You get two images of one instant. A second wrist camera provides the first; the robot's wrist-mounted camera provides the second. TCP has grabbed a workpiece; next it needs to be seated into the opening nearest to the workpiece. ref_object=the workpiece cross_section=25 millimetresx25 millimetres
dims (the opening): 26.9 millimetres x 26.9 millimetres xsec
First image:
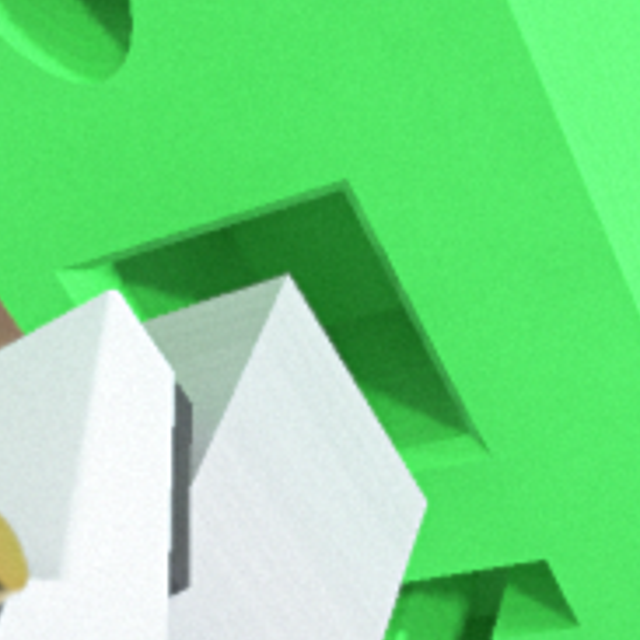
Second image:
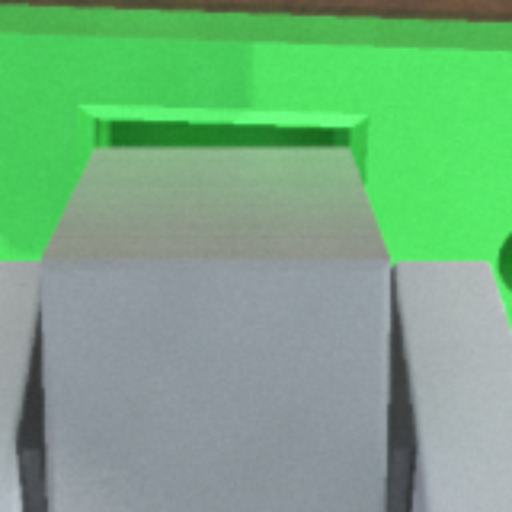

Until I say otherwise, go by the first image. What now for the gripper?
Turn the workpiece 2° clockwise, as seen from its back end. Then slide it straight in.
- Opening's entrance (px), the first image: [273, 364]
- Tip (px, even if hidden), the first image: [239, 422]
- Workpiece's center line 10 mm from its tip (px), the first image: [204, 500]
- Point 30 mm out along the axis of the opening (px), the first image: [168, 602]
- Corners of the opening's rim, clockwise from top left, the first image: [78, 281], [337, 201], [467, 446], [220, 498]
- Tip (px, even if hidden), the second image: [222, 268]
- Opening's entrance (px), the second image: [218, 250]
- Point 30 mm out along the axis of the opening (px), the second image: [213, 337]
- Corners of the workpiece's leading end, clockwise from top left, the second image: [101, 152], [342, 152], [339, 380], [106, 380]
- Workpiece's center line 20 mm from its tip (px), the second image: [220, 328]
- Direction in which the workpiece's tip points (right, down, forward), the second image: [0.00, -0.22, 0.98]
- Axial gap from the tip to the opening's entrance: 0.009 m
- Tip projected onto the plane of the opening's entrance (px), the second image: [223, 247]
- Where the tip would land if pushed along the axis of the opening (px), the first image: [267, 360]
